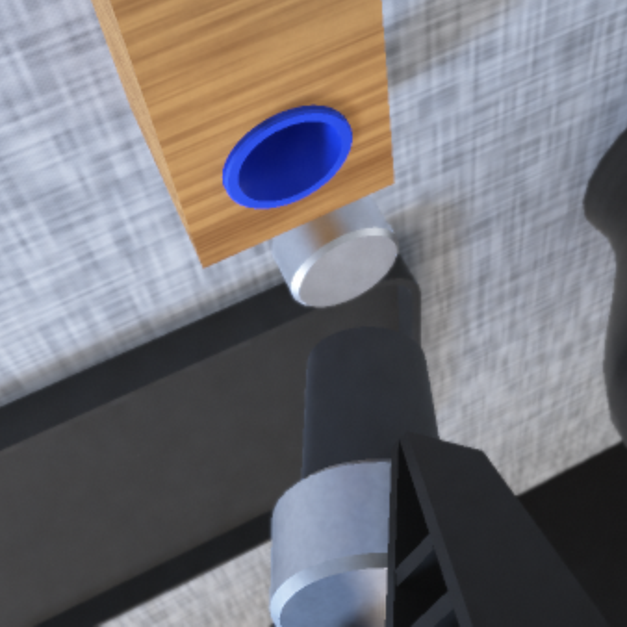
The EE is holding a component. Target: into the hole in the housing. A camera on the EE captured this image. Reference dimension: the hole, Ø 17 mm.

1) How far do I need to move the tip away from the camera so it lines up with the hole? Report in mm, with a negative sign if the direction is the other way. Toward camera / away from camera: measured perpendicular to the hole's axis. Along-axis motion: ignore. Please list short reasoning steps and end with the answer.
Tip at [366, 365], hole at [290, 162]
Gap along the axis ≈ 34.5 mm
Pushed straight in, it lands at [261, 169]
Its miss has a component of 8.3 px towards the camera
Scale that way ≈ 3.92 px/mm
Offset = 8.3 / 3.92 = 2.1 mm
Answer: 2.1
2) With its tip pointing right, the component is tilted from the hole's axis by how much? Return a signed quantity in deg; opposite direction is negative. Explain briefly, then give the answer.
Tip at [366, 365]
30 mm back along its center line: [380, 605]
If it were straight, that would be at [491, 596]
The difference has a component of 98.1 px left
At about 9.49 px/mm, that's 98.1 / 9.49 = 10.3 mm
Its tail end leans asin(10.3 / 30) = 20° that way, so its tip points right
Answer: 20
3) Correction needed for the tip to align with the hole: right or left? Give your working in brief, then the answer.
Tip at [366, 365], hole at [290, 162]
Gap along the axis ≈ 34.5 mm
Pushed straight in, it lands at [261, 169]
Its miss has a component of 29.5 px left
Scale that way ≈ 6.75 px/mm
Offset = 29.5 / 6.75 = 4.4 mm
Answer: right
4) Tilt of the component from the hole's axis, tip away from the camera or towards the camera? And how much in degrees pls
away, 16°
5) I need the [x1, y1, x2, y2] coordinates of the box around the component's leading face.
[306, 326, 426, 400]
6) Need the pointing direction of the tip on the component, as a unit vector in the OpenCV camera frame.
[0.00, -0.61, 0.79]
